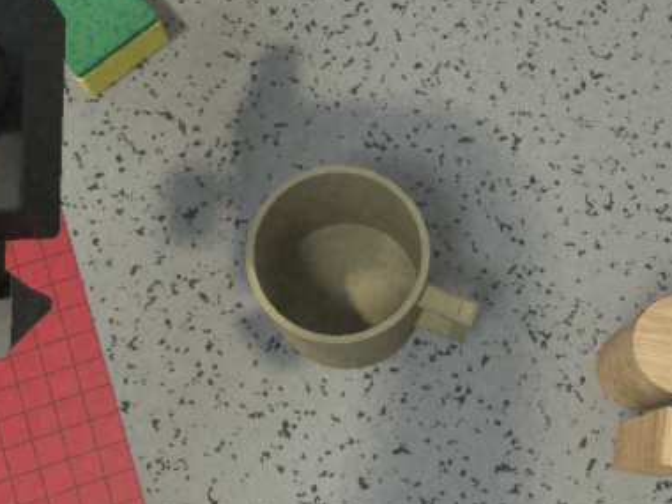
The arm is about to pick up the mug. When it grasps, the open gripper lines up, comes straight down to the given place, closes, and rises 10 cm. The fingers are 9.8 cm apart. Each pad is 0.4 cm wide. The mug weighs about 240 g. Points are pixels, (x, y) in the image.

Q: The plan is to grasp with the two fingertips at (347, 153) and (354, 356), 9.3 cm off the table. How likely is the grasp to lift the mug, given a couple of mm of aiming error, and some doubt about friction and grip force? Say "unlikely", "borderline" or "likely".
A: unlikely
